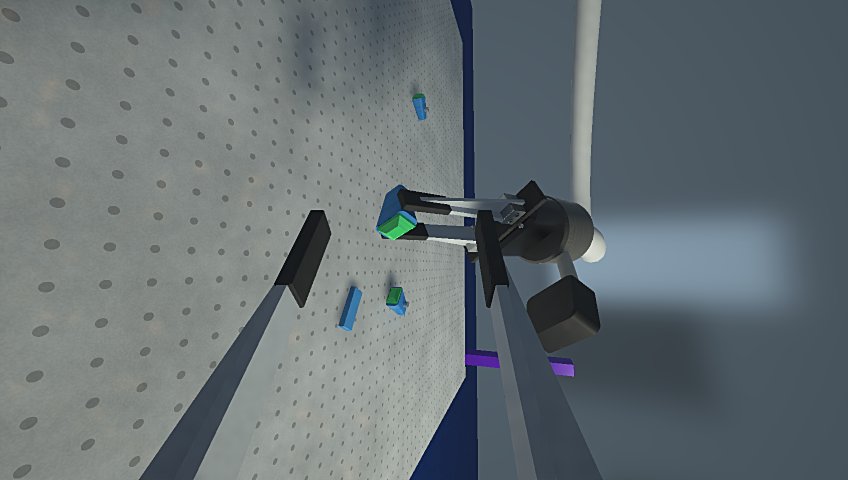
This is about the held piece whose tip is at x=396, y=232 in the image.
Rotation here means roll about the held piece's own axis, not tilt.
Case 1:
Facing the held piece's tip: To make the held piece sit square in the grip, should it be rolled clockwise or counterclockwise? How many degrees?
19.8 deg counterclockwise
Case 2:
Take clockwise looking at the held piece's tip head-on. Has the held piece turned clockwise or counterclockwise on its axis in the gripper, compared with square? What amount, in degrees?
19.8 deg clockwise
